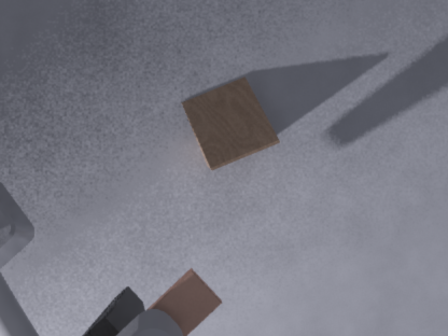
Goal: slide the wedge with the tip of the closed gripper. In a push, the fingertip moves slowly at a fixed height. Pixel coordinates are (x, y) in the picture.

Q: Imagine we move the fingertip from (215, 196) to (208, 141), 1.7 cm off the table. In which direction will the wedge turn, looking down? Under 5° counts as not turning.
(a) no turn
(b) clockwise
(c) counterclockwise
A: b
